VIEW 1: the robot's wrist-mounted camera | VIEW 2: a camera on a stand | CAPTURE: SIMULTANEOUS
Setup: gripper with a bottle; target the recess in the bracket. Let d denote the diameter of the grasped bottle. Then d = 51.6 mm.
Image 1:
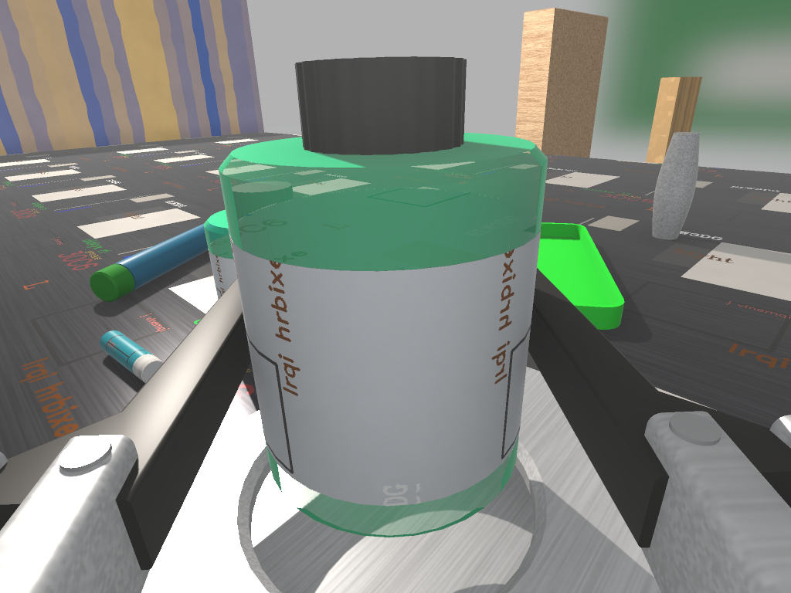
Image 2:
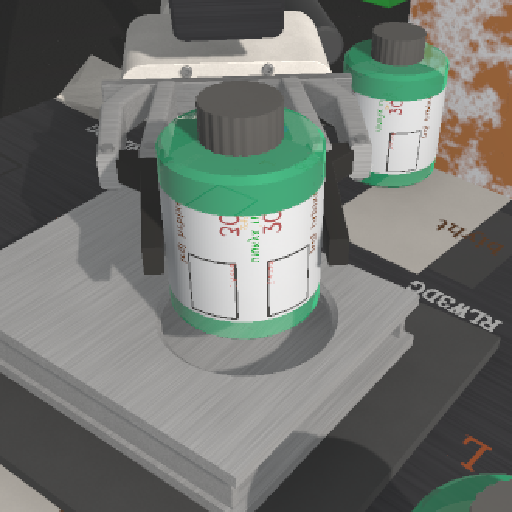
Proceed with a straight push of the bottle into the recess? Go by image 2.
Yes. It's lined up and straight, so push it straight in.
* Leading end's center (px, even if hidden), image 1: (393,439)
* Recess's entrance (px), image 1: (391,478)
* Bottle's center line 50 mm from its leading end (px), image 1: (385,208)
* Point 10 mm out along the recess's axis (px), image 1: (390,443)
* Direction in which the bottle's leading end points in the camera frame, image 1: [0.02, 0.91, 0.41]
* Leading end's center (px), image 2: (245,294)
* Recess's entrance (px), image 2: (247,312)
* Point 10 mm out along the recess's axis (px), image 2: (246,290)
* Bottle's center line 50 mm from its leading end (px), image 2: (241,167)
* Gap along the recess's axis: 9.7 mm
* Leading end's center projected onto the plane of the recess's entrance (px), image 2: (245,315)
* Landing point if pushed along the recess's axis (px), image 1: (394,473)
